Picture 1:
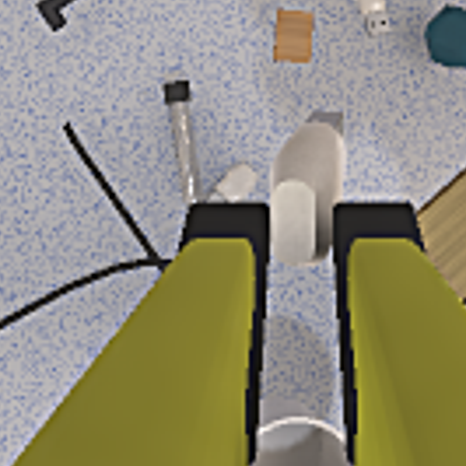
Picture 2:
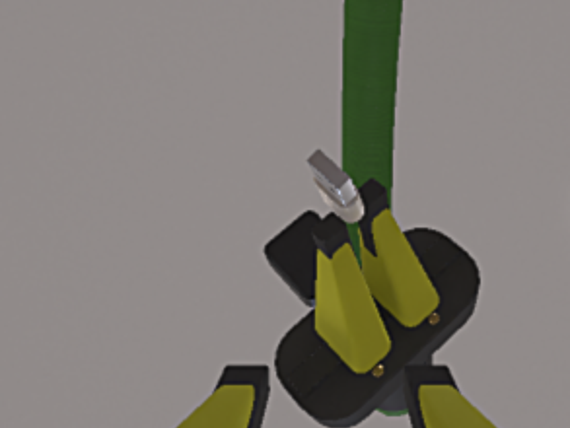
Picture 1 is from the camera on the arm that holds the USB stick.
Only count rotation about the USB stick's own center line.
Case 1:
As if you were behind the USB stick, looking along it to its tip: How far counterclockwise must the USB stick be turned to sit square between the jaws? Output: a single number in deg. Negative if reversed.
1
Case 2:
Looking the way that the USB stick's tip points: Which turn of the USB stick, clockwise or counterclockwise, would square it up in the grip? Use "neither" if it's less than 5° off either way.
neither
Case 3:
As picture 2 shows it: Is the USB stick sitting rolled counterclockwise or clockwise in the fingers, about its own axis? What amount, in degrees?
Counterclockwise, 1°
